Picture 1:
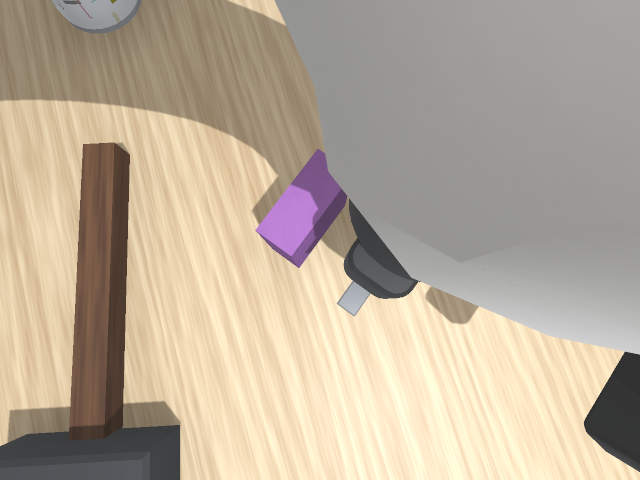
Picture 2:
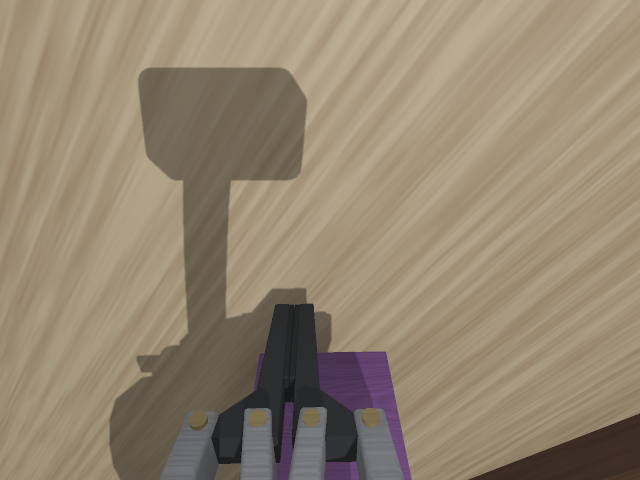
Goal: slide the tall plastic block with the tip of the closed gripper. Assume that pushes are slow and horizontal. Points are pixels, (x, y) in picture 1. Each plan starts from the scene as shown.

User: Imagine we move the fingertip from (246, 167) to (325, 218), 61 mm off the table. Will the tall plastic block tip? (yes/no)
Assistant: yes

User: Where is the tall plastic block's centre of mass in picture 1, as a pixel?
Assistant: (307, 216)

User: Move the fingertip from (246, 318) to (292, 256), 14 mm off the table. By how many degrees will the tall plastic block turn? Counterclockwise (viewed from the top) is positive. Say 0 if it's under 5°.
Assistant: 0
